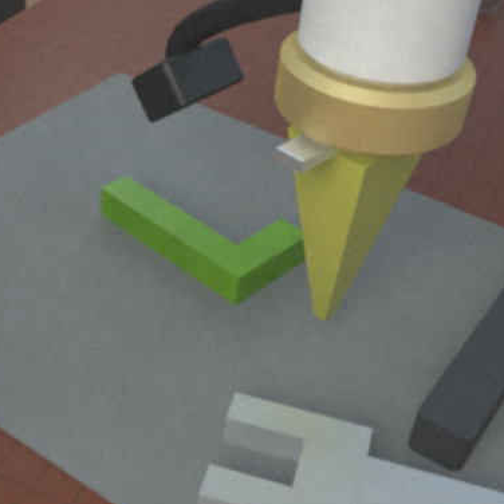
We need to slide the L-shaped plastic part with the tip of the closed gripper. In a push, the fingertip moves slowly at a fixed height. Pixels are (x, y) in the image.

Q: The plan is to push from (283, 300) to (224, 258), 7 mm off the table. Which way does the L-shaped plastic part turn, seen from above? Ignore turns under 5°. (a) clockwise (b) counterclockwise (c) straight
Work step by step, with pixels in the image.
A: In the image, it goes mostly left.
The center of mass is at (201, 241).
The push's line passes through the center of mass.
Pushing left, through the center of mass, slides it with almost no turn.
Answer: c
